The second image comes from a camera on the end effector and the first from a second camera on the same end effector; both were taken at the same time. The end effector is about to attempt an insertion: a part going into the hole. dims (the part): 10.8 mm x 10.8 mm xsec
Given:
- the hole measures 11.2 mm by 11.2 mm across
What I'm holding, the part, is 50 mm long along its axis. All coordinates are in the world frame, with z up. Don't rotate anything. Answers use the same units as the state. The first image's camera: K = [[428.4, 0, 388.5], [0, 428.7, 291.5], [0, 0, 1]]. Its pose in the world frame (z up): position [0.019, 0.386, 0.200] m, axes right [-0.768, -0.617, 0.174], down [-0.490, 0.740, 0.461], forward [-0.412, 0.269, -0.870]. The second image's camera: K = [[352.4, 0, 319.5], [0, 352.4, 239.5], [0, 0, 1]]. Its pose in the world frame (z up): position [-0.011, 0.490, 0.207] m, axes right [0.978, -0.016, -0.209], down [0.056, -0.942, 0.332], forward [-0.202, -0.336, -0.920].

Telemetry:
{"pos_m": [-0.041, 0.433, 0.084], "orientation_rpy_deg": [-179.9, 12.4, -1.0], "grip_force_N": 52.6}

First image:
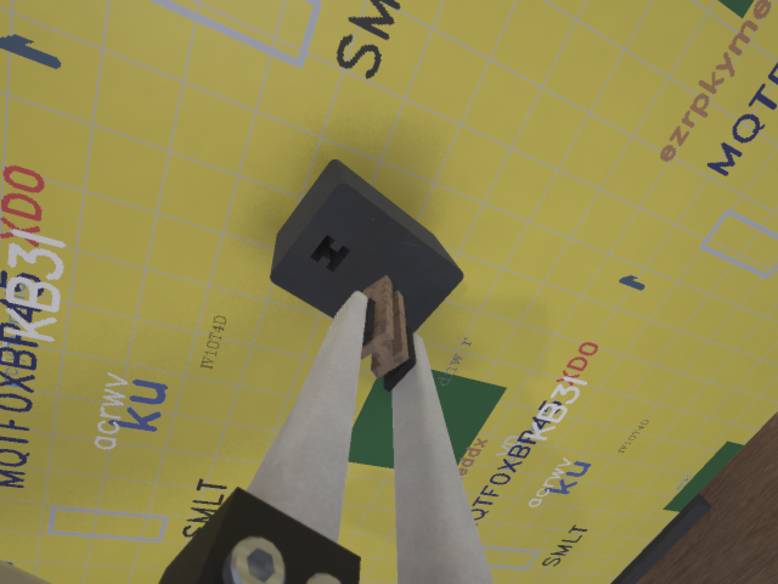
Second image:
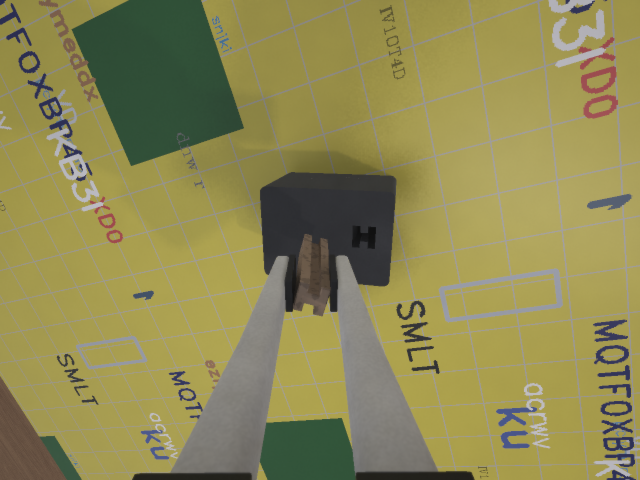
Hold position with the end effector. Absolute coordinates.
[-0.041, 0.433, 0.084]
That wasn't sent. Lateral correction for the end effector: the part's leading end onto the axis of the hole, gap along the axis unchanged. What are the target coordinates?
[-0.019, 0.435, 0.084]
